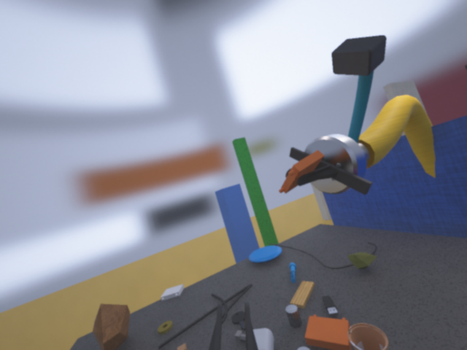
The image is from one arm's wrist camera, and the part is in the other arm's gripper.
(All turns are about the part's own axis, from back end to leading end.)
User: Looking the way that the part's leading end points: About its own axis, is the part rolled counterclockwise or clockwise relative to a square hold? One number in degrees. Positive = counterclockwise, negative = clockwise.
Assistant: 24
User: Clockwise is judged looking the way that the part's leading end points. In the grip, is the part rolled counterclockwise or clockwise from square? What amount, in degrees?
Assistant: Counterclockwise, 24°
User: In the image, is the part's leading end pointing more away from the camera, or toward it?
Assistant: Toward
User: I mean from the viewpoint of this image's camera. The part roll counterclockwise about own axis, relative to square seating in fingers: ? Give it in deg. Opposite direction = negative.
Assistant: -24
